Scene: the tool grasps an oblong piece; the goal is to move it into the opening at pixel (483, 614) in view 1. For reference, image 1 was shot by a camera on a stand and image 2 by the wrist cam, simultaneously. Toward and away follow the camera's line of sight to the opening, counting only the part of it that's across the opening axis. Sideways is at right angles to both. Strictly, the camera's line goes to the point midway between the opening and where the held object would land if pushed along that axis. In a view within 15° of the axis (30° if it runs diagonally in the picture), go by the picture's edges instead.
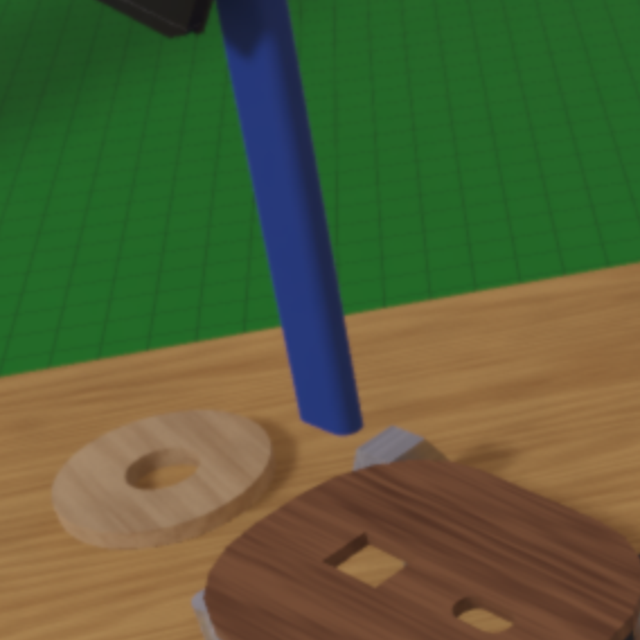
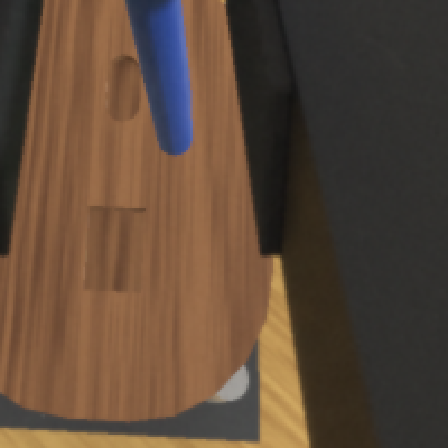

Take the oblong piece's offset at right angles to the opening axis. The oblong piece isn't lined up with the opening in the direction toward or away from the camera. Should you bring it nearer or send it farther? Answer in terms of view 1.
Nearer
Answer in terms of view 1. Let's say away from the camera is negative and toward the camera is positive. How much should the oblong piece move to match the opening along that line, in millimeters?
+5 mm
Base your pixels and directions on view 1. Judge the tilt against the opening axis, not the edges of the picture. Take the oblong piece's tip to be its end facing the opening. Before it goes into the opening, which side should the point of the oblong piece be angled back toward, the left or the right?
It should be angled back toward the right.
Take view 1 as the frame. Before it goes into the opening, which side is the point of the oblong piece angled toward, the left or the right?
It's angled toward the left.
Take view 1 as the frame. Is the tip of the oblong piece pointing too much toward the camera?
Yes
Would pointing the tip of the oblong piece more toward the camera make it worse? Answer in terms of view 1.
Yes
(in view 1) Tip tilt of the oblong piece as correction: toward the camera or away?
As correction, the tip should be tilted 2° away from the camera.
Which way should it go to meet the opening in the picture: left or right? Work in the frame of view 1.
Right
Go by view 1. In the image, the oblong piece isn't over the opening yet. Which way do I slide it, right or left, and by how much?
Right, 12 mm
